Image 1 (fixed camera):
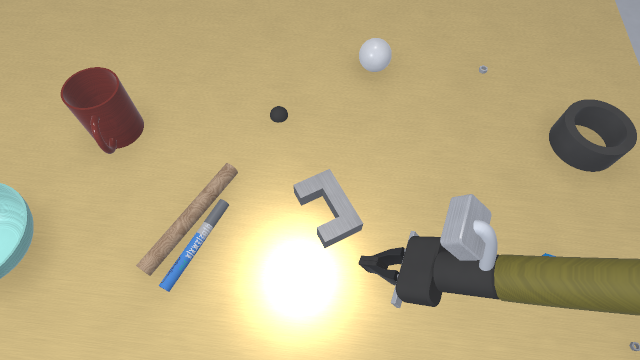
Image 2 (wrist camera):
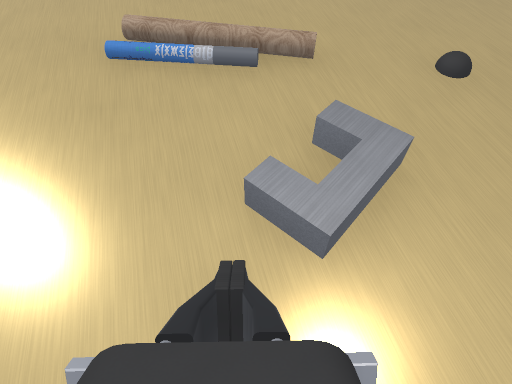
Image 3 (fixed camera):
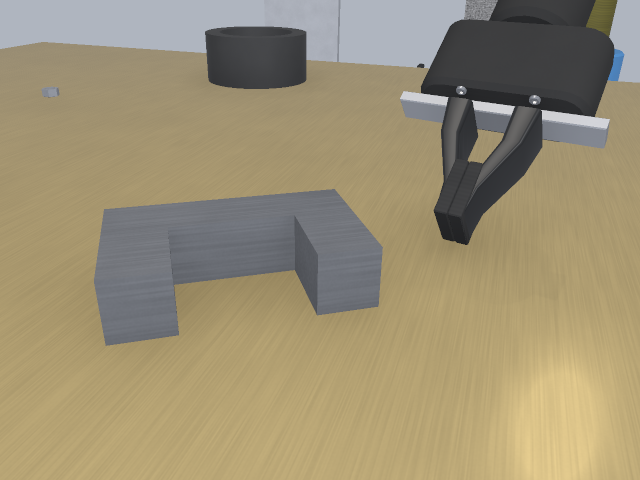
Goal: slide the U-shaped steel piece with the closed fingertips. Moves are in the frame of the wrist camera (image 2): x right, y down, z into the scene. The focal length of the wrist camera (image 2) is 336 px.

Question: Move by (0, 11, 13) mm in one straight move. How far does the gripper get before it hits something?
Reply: About 1 mm
